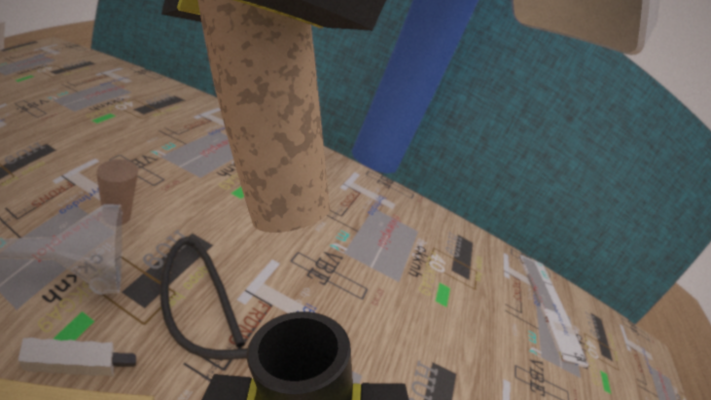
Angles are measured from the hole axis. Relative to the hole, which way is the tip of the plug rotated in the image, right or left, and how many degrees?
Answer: Right, 4.0 degrees
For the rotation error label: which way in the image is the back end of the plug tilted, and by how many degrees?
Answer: Left, 4.0°
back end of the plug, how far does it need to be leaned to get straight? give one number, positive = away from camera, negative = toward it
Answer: -7.5°
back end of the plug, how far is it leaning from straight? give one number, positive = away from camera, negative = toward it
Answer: +7.5°
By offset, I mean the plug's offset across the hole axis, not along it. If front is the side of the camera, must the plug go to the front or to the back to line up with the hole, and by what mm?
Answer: To the front, 7.7 mm.
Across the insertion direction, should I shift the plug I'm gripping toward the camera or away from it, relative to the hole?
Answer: I should shift it toward the camera.
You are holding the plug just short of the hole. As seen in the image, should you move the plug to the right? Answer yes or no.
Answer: No
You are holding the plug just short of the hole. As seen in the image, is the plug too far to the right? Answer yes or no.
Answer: Yes
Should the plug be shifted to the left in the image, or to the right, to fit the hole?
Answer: It should be shifted to the left.
